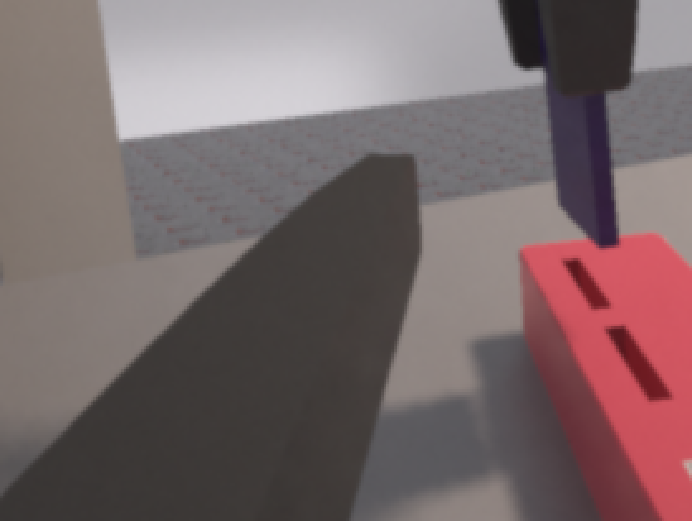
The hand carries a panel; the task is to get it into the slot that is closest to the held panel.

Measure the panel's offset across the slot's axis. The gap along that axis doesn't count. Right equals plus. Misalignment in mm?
1 mm

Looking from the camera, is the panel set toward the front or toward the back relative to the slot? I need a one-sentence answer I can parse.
It is set toward the front.

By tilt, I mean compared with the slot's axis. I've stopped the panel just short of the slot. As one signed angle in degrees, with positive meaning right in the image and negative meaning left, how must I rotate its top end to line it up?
3°

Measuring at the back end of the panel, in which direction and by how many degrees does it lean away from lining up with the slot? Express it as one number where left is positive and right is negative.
+3°
